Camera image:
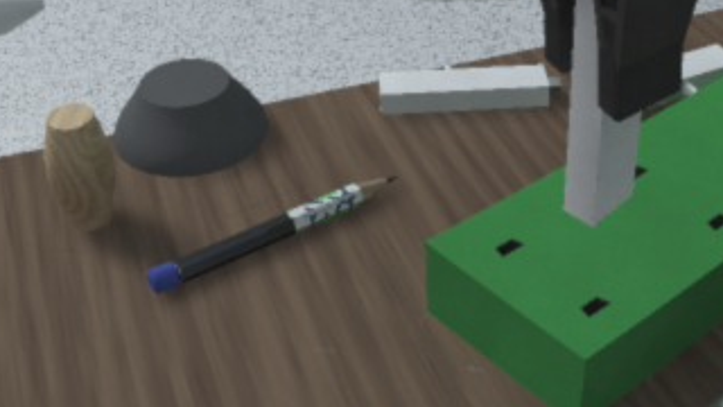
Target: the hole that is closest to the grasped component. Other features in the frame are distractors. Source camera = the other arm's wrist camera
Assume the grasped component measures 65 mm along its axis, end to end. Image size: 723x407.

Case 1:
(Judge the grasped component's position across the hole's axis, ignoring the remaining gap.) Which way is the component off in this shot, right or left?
It's off to the left.

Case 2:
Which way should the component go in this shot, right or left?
It should go right.

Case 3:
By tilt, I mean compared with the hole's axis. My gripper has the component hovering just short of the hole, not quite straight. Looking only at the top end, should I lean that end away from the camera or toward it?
Away from the camera.

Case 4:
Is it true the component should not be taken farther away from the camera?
No

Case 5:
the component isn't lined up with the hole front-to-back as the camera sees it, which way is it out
forward, toward the camera
